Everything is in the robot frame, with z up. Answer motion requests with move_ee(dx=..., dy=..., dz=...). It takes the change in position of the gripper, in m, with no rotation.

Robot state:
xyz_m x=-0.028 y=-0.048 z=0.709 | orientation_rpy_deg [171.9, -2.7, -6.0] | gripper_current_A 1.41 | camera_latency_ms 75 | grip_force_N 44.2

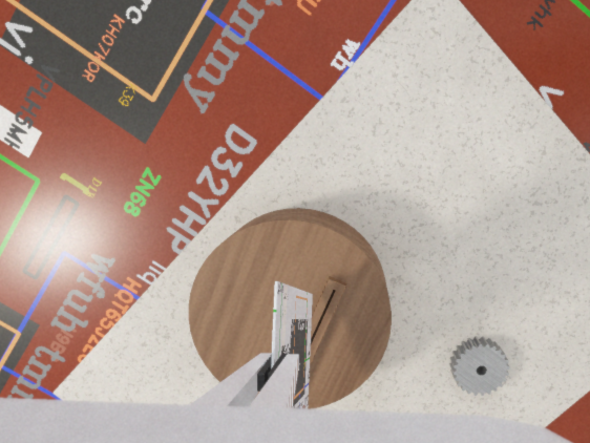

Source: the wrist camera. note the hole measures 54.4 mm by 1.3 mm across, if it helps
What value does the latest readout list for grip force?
44.2 N
